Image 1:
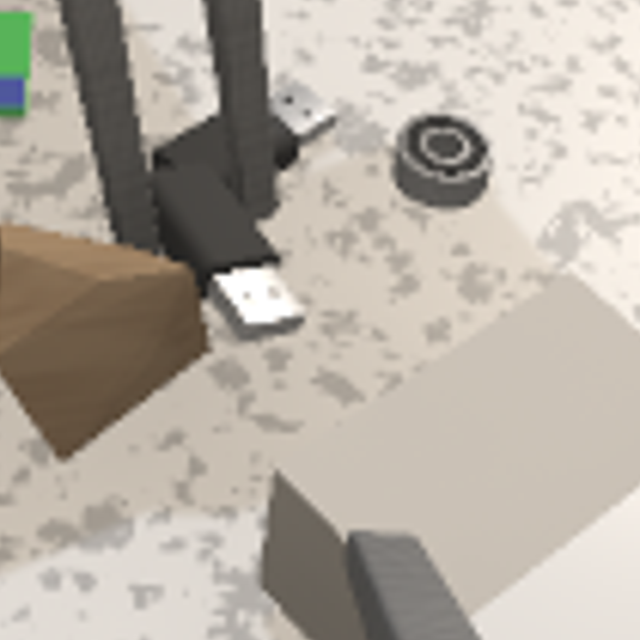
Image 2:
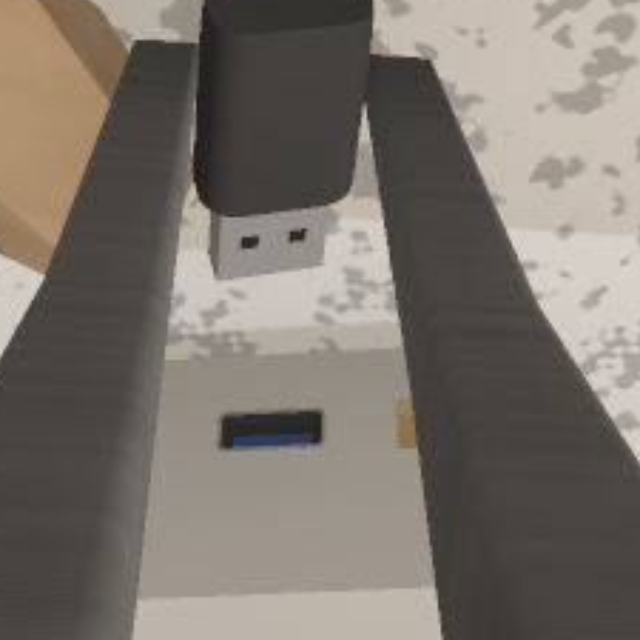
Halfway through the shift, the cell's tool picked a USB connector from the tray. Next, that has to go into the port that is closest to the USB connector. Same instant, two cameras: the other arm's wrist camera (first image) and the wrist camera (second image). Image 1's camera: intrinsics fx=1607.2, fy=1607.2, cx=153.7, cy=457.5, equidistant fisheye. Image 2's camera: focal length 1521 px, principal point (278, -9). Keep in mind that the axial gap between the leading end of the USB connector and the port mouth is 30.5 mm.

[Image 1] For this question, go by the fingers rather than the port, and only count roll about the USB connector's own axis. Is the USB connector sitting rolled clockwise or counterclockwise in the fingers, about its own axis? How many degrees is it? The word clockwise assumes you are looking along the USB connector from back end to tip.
15 deg counterclockwise
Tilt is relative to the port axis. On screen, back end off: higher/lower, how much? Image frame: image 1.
Higher, 9°
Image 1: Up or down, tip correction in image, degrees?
Up 9°
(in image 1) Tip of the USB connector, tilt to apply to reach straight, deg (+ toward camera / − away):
-5°
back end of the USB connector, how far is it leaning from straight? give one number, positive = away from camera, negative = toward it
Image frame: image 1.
+5°
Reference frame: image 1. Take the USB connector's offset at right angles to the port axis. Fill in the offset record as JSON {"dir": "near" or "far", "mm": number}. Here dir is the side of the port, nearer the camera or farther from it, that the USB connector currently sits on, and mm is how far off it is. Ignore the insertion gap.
{"dir": "far", "mm": 0.9}
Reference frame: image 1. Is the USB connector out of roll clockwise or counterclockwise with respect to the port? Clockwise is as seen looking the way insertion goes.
Counterclockwise
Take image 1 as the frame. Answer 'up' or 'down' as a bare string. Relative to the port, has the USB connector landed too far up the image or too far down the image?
up
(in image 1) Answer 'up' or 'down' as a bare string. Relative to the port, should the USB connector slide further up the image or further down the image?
down
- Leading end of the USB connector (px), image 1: (274, 329)
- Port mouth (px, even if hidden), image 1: (386, 462)
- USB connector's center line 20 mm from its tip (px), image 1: (215, 247)
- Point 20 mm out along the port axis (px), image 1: (303, 379)
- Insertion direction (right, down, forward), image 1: [0.61, 0.66, -0.44]
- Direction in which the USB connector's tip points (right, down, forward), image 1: [0.46, 0.74, -0.49]
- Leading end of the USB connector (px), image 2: (265, 260)
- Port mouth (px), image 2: (271, 429)
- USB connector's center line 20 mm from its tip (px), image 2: (277, 125)
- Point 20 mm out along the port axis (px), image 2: (252, 321)
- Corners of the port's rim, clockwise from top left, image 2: (222, 416), (320, 411), (321, 443), (220, 448)
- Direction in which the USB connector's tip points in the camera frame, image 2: [-0.07, 0.79, 0.61]
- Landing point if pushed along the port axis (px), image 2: (292, 431)
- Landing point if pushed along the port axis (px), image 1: (399, 452)
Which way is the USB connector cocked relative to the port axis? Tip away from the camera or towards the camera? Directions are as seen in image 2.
Away
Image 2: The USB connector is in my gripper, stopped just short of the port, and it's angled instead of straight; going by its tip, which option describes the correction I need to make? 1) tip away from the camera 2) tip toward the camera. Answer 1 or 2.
2
